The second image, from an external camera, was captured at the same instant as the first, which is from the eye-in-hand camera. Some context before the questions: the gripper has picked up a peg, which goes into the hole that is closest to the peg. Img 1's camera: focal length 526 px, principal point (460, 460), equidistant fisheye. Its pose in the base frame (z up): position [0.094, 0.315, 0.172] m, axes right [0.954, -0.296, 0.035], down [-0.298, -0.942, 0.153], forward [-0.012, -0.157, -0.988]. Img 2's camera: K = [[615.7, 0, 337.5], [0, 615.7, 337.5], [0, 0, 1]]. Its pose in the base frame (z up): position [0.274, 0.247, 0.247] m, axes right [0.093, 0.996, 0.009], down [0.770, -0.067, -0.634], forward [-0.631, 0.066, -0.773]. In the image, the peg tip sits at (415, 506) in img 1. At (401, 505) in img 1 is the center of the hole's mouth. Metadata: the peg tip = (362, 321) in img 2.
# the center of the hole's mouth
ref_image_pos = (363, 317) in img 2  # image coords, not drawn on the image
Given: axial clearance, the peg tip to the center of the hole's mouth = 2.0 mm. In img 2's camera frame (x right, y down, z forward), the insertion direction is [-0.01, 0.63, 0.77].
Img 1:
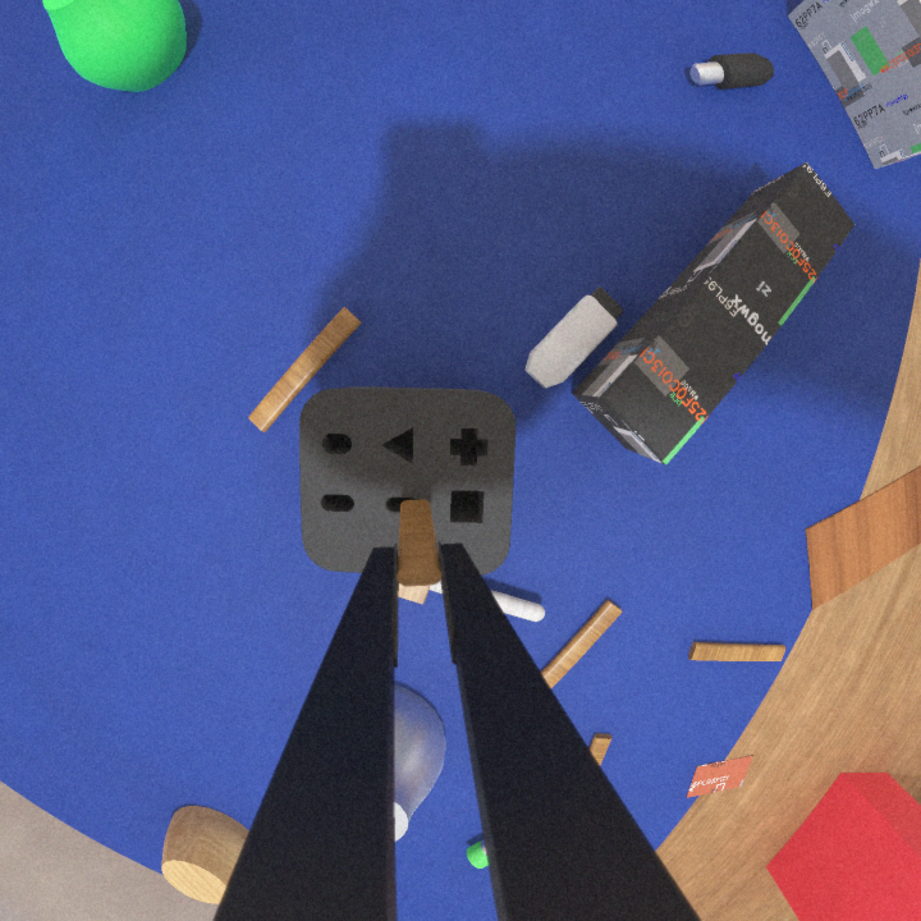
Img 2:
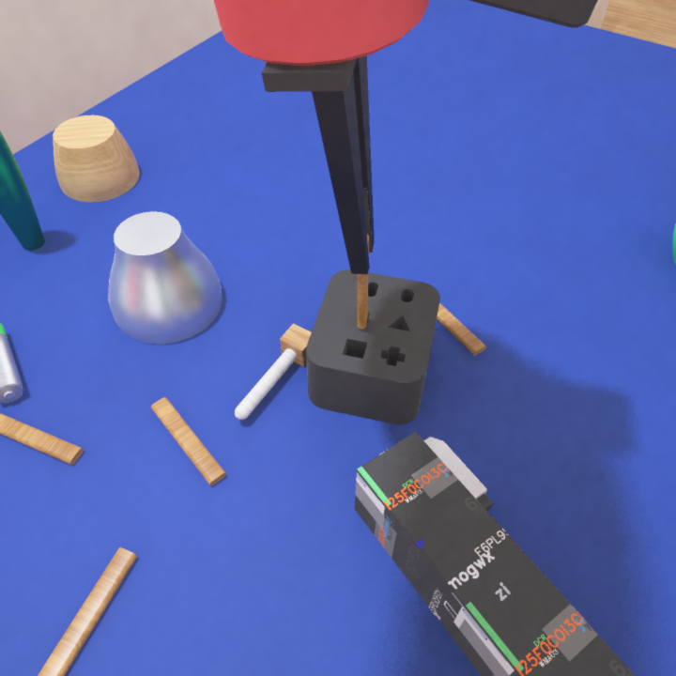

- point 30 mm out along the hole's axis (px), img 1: (392, 532)
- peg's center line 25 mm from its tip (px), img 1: (416, 531)
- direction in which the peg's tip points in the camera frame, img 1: [-0.10, -0.17, 0.98]
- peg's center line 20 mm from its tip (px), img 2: (362, 295)
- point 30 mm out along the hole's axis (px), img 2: (366, 275)
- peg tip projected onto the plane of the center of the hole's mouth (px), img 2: (362, 324)
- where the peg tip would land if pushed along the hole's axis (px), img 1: (415, 505)
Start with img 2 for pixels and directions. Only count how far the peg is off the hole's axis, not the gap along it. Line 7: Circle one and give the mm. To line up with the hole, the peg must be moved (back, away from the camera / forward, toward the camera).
Back, away from the camera, 4.4 mm
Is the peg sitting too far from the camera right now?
No
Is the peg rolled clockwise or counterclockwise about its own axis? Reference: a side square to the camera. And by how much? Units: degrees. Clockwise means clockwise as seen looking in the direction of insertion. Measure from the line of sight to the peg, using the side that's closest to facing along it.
8.2° clockwise
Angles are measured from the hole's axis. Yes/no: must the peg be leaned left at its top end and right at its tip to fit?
no
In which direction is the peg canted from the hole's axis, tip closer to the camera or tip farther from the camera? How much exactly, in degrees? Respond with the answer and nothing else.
3.3° farther
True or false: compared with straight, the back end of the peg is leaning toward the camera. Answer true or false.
true
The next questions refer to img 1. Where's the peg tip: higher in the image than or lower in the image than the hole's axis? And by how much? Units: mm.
0.0 mm
